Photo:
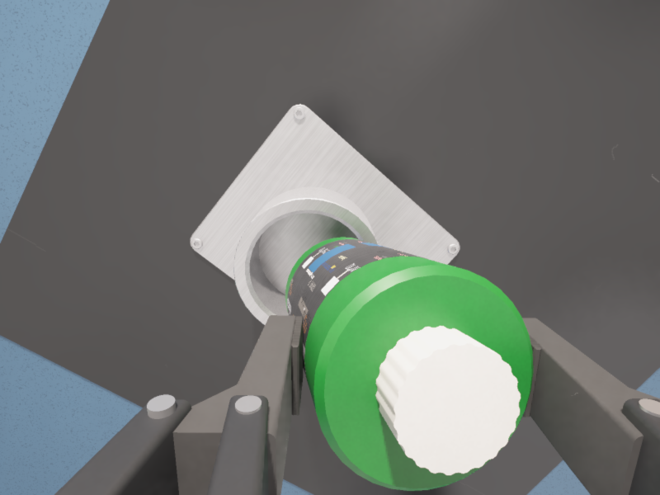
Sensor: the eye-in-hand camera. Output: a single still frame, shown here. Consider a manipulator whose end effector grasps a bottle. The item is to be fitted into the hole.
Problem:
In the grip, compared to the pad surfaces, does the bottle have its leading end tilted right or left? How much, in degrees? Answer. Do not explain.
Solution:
Left, 10°

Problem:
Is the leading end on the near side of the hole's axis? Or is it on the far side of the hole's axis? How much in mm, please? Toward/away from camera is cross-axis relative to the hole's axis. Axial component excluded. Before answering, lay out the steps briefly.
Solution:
Leading end at (341, 293), hole at (308, 272)
Gap along the axis ≈ 15.3 mm
Pushed straight in, it lands at (340, 281)
Its miss has a component of 8.7 px to the far side
Scale that way ≈ 1.81 px/mm
Offset = 8.7 / 1.81 = 4.8 mm
So: Far side, 4.8 mm

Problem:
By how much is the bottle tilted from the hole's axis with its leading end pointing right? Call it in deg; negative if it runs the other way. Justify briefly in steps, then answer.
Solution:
Leading end at (341, 293)
50 mm back along its center line: (370, 322)
If it were straight, that would be at (347, 349)
The difference has a component of 23.0 px right
At about 2.78 px/mm, that's 23.0 / 2.78 = 8.3 mm
Its tail end leans asin(8.3 / 50) = 10° that way, so its leading end points left
So: -10

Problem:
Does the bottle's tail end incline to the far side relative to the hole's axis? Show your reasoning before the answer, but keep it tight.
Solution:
Leading end at (341, 293)
50 mm back along its center line: (370, 322)
If it were straight, that would be at (347, 349)
The difference has a component of 24.9 px to the near side
At about 2.48 px/mm, that's 24.9 / 2.48 = 10.0 mm
Its tail end leans asin(10.0 / 50) = 12° that way, so its leading end points to the far side
So: No
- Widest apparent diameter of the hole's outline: 120 px
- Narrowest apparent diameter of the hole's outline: 111 px
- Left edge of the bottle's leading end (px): (289, 294)
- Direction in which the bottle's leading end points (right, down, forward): [-0.18, -0.09, 0.98]
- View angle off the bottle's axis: 17°
